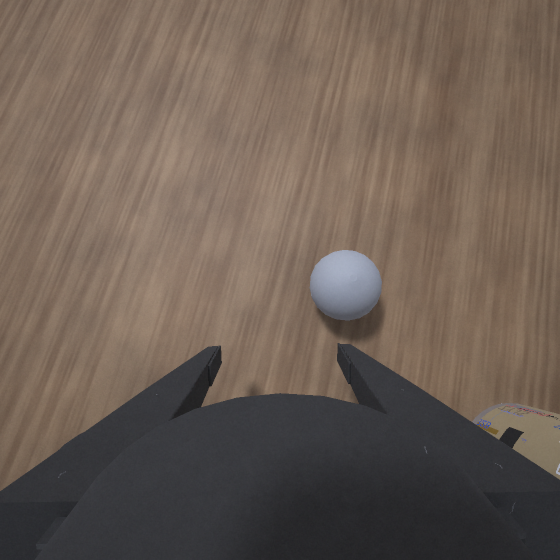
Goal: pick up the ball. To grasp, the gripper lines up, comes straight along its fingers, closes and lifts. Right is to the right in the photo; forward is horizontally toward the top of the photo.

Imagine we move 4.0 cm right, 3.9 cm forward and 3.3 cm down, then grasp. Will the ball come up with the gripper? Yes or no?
Yes

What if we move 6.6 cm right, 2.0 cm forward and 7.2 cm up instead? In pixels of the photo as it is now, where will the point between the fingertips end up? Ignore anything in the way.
[494, 294]

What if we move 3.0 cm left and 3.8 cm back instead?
[220, 429]
